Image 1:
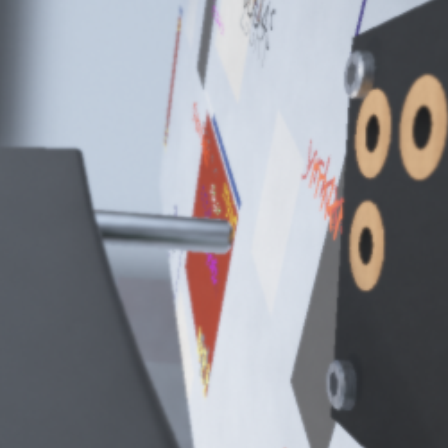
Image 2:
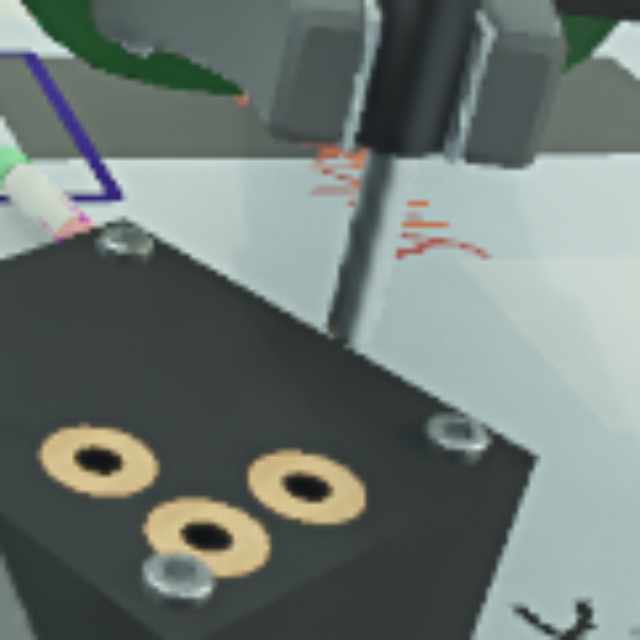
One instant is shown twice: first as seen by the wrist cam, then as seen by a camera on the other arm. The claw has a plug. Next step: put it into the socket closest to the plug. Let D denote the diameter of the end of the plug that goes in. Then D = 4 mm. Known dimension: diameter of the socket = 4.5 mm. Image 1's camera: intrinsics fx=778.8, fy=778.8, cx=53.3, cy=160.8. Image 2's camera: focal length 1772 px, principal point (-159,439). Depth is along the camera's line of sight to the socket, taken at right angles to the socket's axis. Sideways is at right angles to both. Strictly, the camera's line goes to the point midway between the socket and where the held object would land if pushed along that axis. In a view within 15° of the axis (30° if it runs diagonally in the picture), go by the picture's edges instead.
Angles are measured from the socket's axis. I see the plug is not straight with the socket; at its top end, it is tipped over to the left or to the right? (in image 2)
It is tipped to the left.

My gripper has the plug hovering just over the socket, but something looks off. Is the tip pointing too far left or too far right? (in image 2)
Too far right.
